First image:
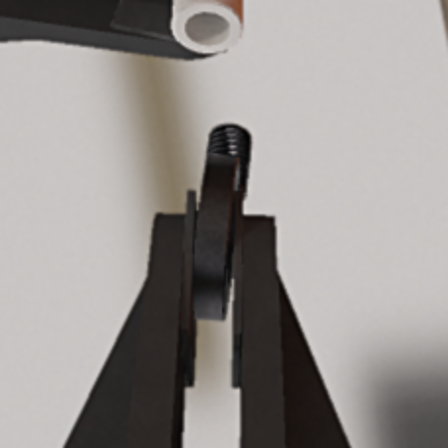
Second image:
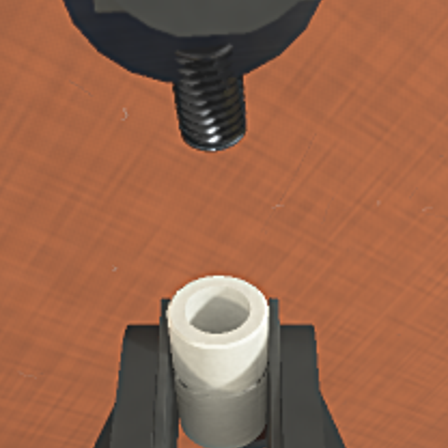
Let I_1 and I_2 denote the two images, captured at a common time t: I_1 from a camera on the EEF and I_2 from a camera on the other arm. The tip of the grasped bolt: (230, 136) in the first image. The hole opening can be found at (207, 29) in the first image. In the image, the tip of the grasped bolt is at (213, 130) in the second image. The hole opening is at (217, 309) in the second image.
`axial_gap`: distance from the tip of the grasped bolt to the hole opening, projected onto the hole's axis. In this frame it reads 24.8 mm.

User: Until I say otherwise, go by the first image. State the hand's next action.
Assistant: Swing the grasped bolt's back end 5° to the right and 3° further from the camera, pivoting on its tip. Shift the grasped bolt 4.9 mm to the left and 0.7 mm nearer to the camera. Then push it straight in.
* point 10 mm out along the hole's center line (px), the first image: (205, 69)
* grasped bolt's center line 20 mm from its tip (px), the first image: (218, 230)
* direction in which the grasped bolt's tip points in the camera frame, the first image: [0.09, -0.82, 0.56]
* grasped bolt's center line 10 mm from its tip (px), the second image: (204, 56)
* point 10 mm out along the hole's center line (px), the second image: (214, 253)
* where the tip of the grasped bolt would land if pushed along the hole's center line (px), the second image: (221, 283)
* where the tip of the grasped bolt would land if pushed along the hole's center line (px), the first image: (233, 32)
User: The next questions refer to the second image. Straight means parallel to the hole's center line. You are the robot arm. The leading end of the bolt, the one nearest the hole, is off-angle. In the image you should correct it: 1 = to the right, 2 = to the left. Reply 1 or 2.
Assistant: 2
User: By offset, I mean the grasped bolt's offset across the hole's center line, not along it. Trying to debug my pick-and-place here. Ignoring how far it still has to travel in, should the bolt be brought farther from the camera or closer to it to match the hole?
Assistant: Closer
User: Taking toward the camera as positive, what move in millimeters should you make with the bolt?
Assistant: 4.9 mm
